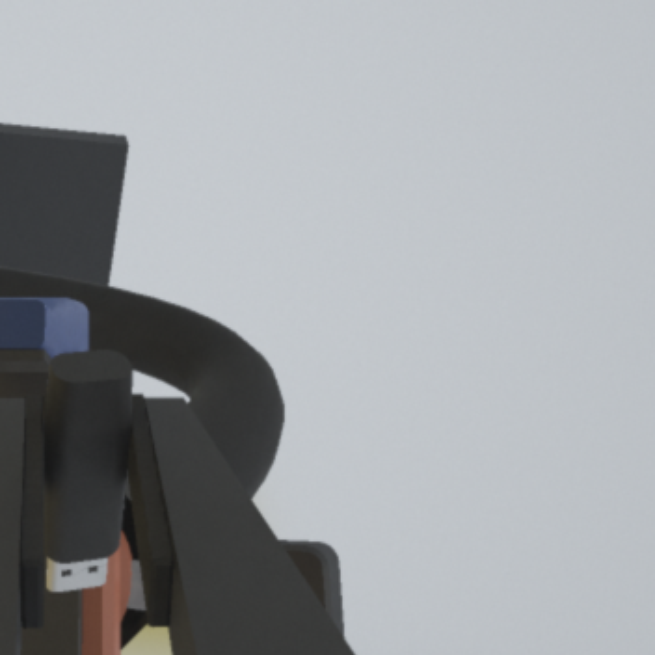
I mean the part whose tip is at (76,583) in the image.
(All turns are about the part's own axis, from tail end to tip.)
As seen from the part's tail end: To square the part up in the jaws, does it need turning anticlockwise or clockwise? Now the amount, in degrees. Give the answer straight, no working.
Clockwise, 12 degrees
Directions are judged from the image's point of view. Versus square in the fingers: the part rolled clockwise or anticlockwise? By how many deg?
Anticlockwise, 12 degrees
